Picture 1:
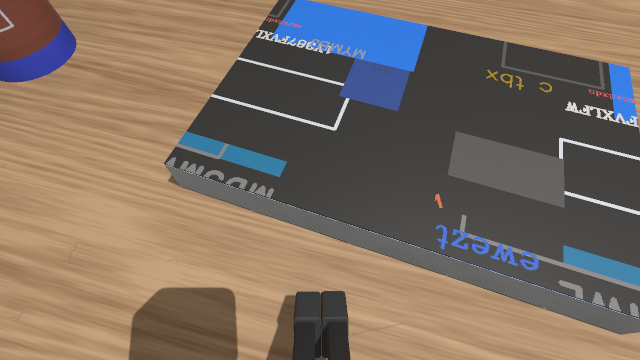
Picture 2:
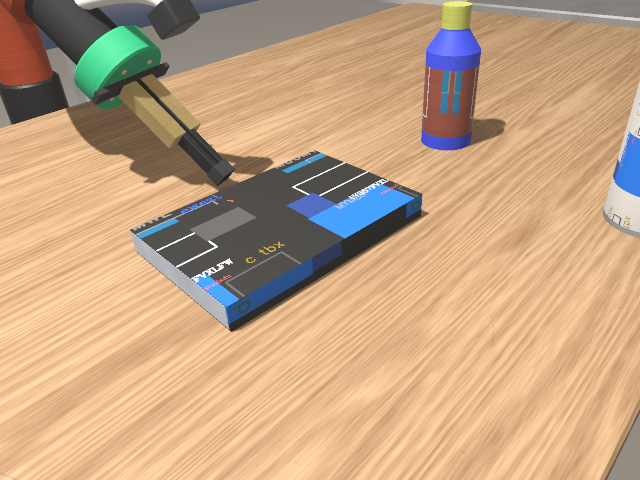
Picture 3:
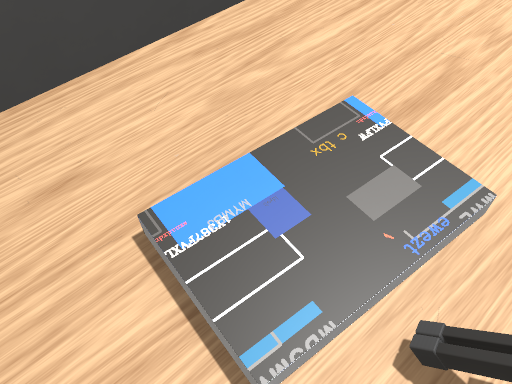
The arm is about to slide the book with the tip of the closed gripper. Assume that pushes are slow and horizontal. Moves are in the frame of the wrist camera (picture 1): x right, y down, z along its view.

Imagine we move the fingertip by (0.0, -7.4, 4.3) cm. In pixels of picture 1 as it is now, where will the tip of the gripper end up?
(320, 133)

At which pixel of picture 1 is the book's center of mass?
(412, 125)

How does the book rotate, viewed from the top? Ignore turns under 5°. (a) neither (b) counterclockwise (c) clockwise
c
